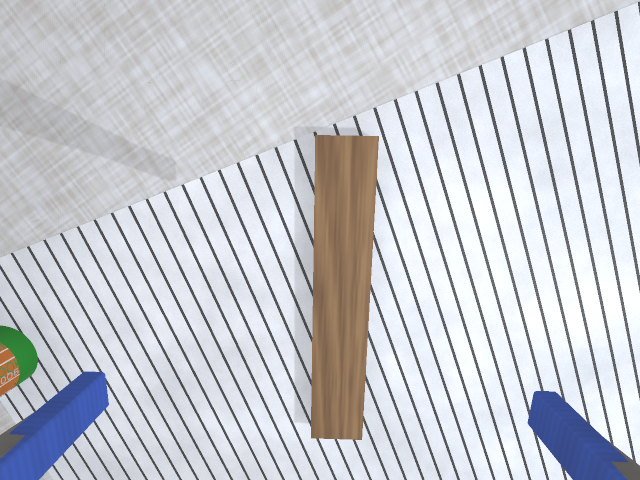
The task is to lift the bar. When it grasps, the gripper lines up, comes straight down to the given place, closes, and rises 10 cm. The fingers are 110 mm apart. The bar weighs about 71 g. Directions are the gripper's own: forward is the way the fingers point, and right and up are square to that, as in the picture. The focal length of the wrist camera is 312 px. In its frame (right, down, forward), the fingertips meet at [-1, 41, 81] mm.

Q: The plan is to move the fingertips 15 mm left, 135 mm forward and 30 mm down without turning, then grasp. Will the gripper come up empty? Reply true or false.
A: false
